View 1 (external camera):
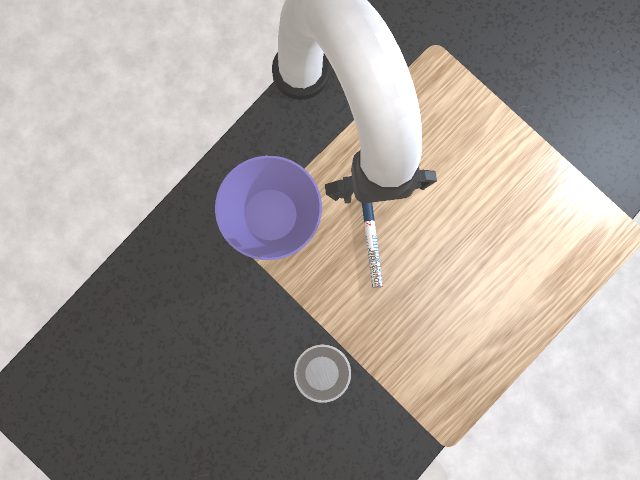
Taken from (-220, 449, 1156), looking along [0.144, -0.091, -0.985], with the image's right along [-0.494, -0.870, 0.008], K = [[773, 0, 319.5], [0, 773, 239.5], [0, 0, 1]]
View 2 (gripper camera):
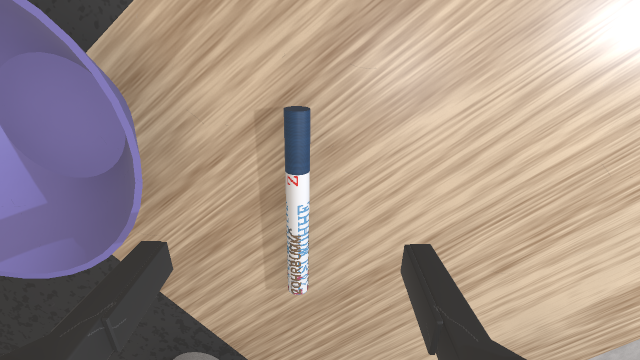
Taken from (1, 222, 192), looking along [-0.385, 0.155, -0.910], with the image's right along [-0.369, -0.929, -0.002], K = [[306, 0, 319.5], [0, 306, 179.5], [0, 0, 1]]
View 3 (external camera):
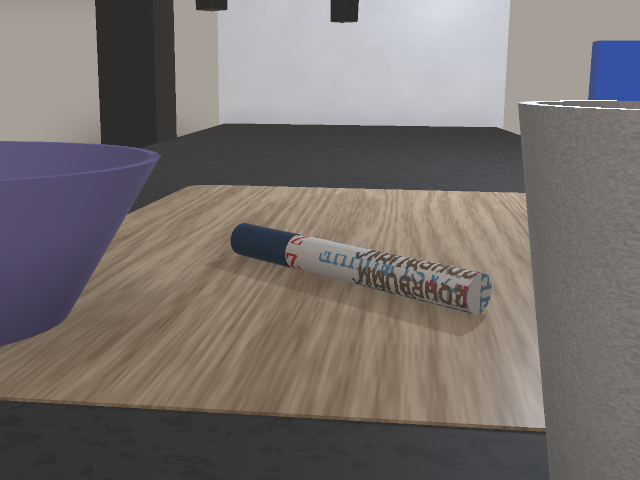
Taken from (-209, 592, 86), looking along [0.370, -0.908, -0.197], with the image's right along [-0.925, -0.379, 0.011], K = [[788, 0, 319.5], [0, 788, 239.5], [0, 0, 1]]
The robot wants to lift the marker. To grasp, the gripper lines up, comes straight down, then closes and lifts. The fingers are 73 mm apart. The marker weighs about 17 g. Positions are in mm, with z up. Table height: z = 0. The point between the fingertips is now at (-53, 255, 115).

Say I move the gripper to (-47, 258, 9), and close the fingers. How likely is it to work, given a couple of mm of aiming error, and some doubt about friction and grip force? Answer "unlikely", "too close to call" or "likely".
too close to call
